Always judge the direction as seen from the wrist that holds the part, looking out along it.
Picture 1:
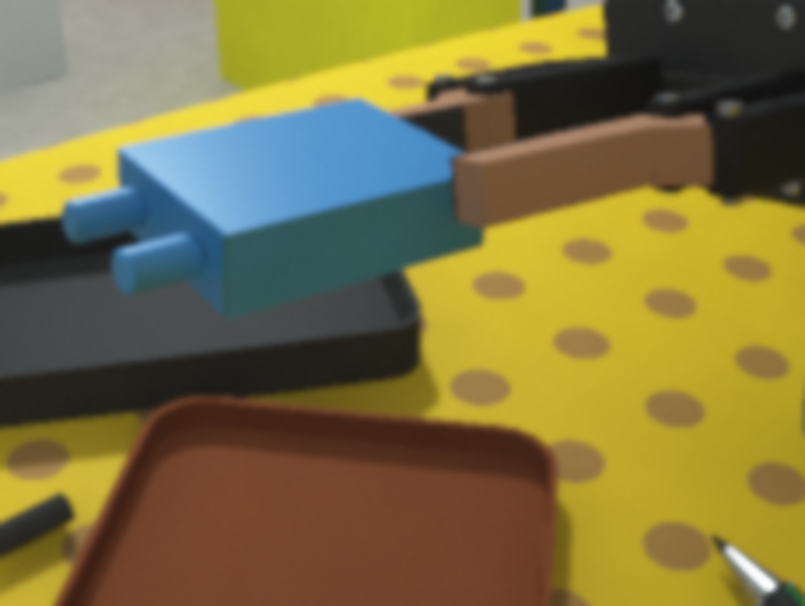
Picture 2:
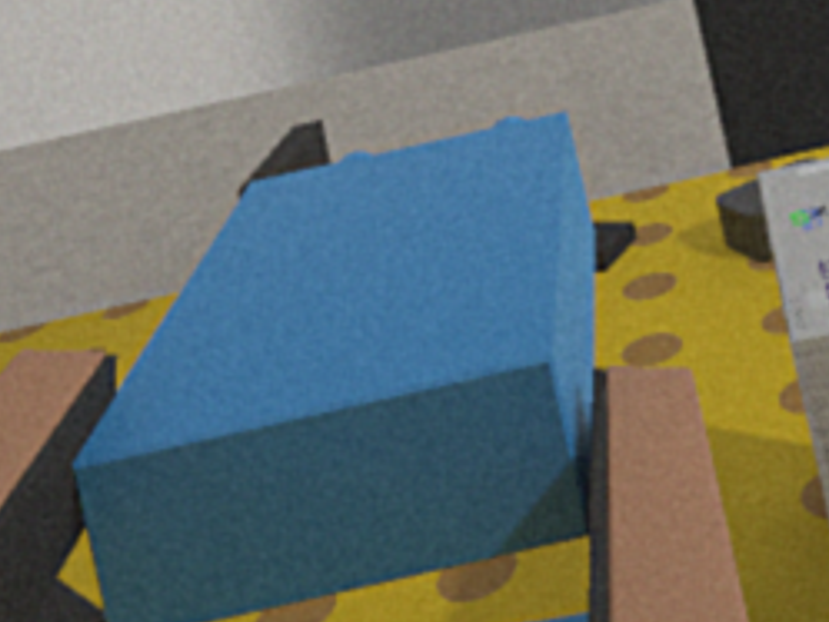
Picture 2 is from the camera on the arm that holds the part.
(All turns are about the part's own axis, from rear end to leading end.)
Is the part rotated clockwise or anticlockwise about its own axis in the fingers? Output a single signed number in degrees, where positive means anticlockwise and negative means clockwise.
+14
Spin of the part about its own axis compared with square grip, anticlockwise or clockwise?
anticlockwise
